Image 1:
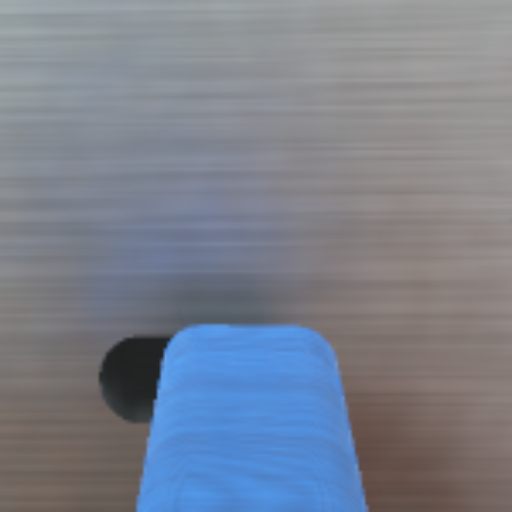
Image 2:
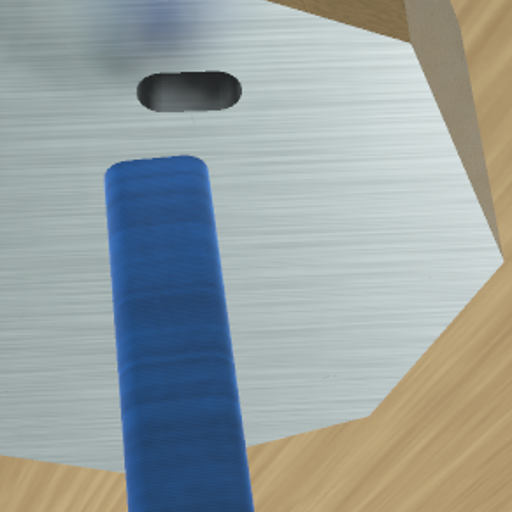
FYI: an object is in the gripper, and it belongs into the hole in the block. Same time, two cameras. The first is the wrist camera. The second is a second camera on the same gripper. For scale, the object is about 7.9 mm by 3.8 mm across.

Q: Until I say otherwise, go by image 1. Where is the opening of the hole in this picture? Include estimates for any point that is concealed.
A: (184, 379)
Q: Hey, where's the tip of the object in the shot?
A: (250, 366)
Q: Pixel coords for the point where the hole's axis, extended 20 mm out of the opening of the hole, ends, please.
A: (211, 471)
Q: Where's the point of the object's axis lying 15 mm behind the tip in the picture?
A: (250, 437)
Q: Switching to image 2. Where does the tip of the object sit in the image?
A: (155, 170)
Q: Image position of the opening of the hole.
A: (189, 92)
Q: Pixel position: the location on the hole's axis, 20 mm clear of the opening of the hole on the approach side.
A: (192, 299)
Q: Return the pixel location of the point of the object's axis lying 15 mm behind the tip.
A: (172, 330)
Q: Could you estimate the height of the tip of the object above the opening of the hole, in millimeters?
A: 6
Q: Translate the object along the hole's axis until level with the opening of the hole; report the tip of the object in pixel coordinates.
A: (156, 109)
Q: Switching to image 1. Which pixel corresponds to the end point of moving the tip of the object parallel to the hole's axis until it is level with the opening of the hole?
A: (239, 342)
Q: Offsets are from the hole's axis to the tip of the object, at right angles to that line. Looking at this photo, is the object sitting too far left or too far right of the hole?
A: It's sitting too far right.
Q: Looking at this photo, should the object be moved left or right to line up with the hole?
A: It should be moved left.
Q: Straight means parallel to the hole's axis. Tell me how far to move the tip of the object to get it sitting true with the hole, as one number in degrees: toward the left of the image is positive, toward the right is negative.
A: 5°
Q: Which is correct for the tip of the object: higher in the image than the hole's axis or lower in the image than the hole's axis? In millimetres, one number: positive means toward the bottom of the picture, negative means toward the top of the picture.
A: -2
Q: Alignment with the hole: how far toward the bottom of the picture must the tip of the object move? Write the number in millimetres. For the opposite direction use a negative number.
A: +2
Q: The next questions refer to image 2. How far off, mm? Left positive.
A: 3 mm
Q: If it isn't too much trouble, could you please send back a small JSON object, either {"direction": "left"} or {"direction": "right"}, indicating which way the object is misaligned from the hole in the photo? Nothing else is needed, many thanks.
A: {"direction": "left"}
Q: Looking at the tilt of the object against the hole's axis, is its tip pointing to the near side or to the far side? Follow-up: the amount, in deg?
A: 1° to the far side
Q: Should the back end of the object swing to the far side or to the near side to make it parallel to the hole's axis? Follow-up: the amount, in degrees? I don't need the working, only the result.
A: 1° to the far side
